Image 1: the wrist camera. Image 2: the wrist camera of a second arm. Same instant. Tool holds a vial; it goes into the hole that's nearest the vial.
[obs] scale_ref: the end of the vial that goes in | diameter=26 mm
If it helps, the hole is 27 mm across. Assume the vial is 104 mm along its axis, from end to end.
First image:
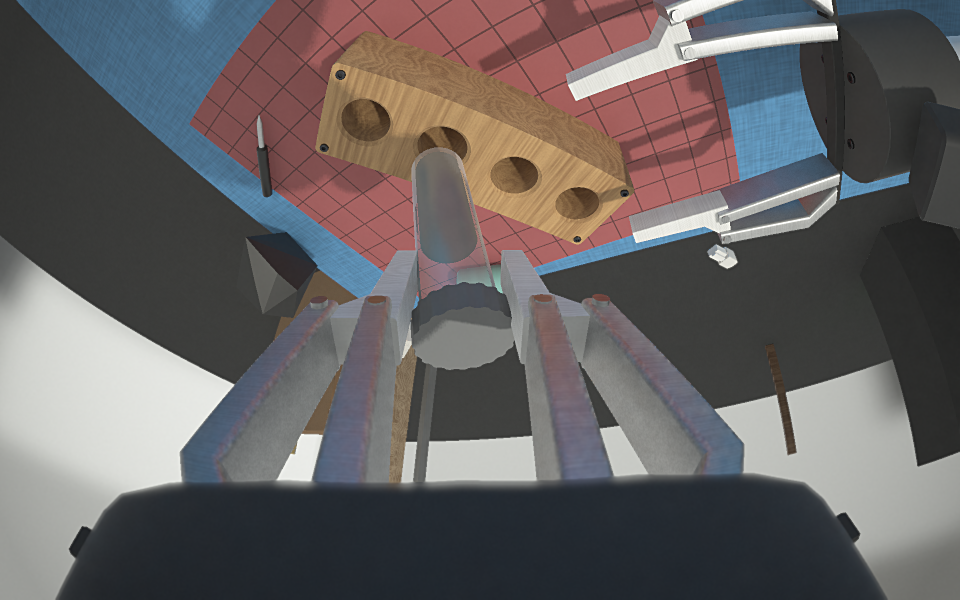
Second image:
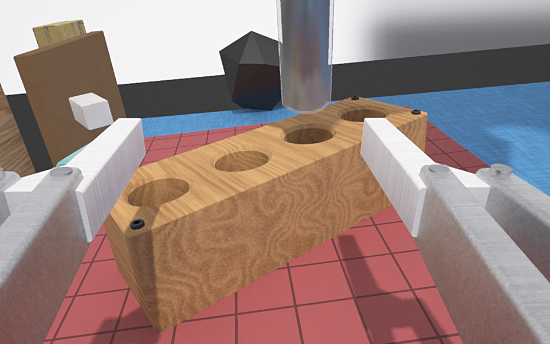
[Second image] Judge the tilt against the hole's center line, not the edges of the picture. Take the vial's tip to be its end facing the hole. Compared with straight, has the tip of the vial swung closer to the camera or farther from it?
farther
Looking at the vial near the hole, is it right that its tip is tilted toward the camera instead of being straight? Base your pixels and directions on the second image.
No
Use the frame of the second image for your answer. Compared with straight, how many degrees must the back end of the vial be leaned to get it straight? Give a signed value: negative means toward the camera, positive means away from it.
+15°
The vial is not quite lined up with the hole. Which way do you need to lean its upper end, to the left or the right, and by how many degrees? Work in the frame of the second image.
To the left, 2°
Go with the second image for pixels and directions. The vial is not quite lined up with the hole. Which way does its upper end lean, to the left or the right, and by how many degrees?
To the right, 2°
